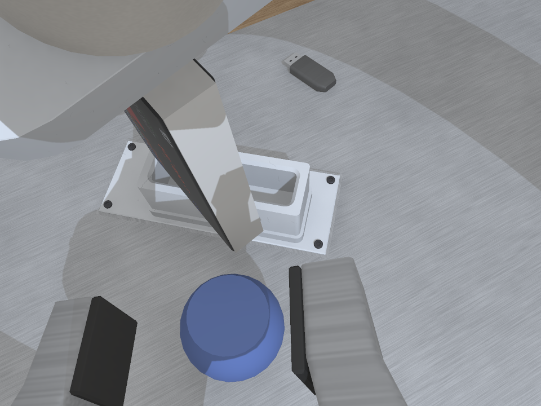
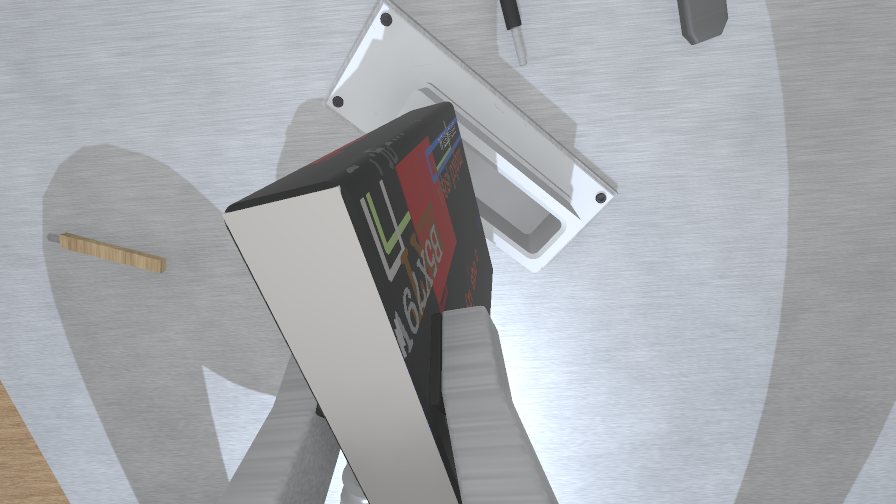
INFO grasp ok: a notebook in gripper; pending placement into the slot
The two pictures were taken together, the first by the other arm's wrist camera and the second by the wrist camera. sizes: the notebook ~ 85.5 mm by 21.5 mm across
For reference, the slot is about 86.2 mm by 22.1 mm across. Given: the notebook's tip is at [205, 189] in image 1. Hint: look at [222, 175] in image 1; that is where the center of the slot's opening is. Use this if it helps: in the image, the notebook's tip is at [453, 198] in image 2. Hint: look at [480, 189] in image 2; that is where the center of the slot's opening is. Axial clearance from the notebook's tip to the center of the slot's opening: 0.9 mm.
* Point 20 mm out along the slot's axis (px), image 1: [217, 157]
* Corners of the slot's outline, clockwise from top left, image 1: [160, 148], [297, 171], [290, 204], [149, 179]
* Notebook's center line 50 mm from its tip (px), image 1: [181, 145]
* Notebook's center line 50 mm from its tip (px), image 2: [436, 241]
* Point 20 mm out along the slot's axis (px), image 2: [480, 201]
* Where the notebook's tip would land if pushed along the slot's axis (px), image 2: [453, 198]
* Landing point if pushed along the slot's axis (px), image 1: [205, 190]
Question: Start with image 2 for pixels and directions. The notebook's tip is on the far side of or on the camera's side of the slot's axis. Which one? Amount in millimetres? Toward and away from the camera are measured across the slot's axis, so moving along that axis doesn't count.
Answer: Far side, 6.0 mm
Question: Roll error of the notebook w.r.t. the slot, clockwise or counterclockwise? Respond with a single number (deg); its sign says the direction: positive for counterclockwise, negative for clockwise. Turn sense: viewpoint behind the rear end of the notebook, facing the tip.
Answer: -38
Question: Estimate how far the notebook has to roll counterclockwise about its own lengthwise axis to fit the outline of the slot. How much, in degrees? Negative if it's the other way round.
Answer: 38
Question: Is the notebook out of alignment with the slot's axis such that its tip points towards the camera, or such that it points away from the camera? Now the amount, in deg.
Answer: Towards, 1°
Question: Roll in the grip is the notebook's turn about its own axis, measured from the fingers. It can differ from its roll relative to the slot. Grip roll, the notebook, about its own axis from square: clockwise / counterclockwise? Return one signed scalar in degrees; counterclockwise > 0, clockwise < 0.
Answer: -1
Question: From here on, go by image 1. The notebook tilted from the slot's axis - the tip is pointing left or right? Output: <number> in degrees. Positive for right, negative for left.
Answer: 3
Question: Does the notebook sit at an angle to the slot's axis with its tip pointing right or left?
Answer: Right
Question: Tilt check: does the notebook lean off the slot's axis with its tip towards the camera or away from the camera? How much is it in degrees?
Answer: Away, 1°
